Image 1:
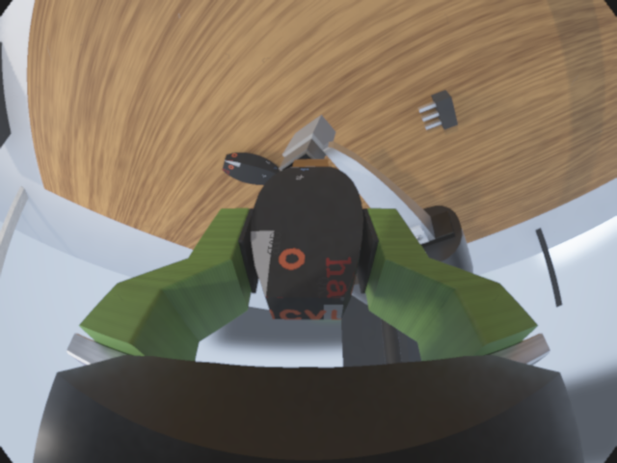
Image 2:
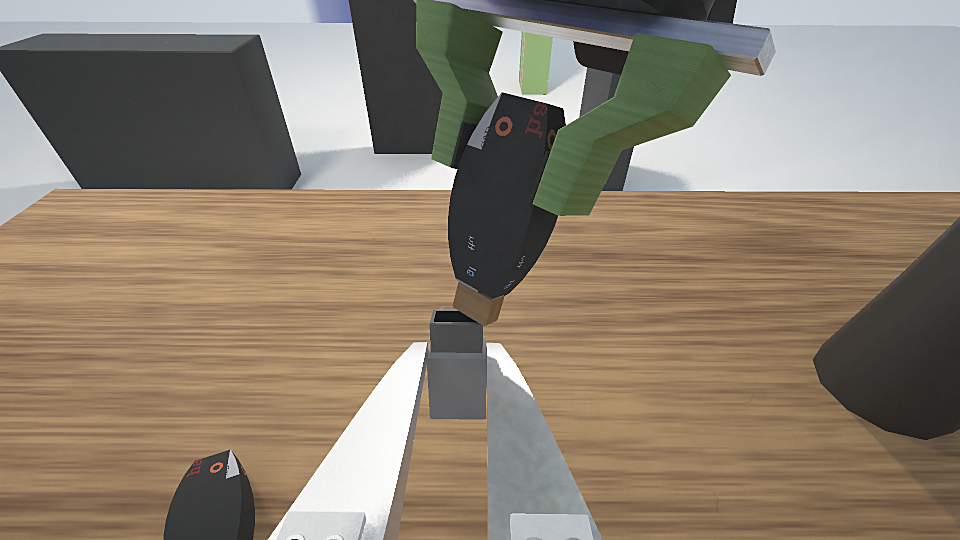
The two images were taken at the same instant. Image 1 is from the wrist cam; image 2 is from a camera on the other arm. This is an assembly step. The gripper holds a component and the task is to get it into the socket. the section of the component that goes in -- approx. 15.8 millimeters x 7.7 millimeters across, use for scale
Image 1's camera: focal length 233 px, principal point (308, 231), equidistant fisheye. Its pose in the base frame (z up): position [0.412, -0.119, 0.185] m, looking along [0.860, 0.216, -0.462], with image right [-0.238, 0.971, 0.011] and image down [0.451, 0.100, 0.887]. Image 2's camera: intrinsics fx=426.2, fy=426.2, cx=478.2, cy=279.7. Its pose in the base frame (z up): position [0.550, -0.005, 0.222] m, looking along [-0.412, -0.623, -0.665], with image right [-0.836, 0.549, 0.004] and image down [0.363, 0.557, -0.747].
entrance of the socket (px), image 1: (299, 167)
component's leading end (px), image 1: (311, 166)
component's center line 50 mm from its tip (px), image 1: (308, 235)
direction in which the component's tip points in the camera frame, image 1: [0.03, -0.64, 0.77]
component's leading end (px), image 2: (474, 314)
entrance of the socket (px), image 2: (457, 316)
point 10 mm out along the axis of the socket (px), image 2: (456, 292)
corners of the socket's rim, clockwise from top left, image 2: (436, 310), (479, 311), (479, 322), (433, 321)
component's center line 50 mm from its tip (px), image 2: (510, 182)
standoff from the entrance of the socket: 2.0 mm
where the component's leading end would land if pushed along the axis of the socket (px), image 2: (474, 319)
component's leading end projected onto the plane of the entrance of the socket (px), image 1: (312, 164)
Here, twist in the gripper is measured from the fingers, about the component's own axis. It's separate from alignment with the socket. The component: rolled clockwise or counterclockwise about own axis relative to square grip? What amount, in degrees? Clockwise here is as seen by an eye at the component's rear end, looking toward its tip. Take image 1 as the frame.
counterclockwise, 2 degrees
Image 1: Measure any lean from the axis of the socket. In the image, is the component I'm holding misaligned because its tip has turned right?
No
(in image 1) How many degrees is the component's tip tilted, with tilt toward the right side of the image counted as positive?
-7°
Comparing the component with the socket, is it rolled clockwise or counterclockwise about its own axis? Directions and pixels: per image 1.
clockwise
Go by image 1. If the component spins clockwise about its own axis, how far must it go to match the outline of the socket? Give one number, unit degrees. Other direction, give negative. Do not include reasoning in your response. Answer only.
-38
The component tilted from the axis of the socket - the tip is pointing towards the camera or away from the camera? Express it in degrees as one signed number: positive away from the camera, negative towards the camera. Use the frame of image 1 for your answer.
12
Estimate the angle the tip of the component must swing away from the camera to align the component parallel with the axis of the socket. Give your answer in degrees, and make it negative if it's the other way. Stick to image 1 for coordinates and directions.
-12
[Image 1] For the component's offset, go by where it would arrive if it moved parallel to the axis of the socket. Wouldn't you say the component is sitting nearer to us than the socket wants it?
Yes
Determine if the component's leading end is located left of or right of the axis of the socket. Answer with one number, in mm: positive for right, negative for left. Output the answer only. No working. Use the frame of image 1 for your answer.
5.0
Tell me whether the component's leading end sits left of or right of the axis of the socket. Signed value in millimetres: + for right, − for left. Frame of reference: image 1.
5.0
